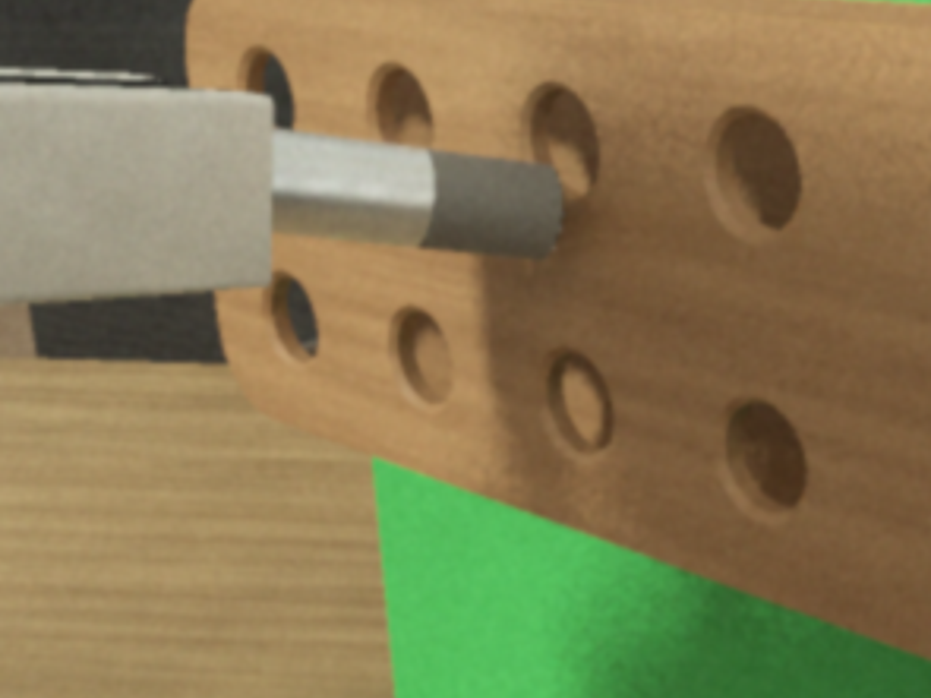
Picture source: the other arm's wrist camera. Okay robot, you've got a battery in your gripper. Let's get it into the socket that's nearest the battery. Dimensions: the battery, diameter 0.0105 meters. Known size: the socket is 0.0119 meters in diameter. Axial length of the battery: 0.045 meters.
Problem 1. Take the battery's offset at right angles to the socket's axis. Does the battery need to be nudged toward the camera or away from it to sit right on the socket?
Toward it
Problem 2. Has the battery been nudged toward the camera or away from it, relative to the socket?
Away from it
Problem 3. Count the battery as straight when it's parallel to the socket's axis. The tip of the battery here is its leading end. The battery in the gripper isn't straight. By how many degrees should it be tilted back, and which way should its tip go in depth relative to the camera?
15.0°, tip away from the camera
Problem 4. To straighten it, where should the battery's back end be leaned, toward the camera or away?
It should be leaned toward the camera.
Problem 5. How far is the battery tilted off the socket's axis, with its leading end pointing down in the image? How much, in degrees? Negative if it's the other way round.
16.1
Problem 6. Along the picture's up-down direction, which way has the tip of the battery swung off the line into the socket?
Downward
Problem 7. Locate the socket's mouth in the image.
[558, 145]
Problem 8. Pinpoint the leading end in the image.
[546, 212]
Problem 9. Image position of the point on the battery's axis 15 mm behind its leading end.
[411, 197]
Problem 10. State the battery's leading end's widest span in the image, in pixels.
93 px
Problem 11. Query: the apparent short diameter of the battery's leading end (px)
35 px
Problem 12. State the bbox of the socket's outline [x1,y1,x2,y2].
[523, 89, 594, 199]
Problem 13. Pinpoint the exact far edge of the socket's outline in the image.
[525, 151]
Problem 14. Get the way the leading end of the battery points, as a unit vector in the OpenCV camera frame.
[0.84, 0.05, 0.54]
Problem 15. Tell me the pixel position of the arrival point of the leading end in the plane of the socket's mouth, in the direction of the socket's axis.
[560, 210]
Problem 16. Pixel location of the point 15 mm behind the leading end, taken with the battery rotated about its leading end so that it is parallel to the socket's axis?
[431, 235]
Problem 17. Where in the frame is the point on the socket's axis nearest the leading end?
[544, 147]
